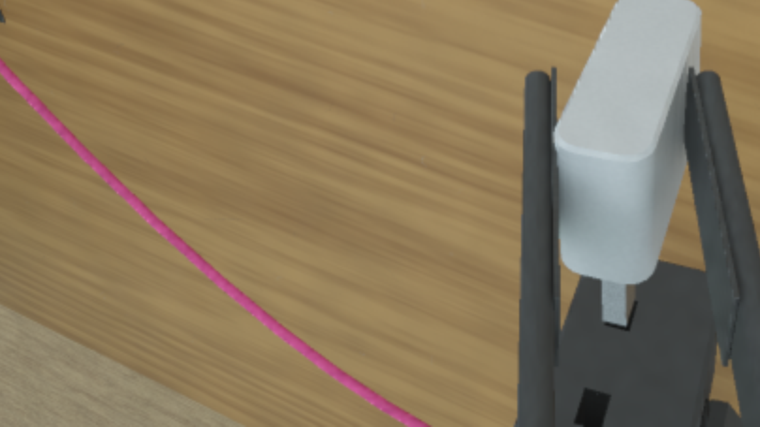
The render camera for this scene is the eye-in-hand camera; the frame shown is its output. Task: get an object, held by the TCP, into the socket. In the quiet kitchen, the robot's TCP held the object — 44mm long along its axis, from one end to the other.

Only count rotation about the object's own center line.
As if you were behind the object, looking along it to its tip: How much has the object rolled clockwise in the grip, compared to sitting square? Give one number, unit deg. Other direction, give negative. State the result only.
19.0
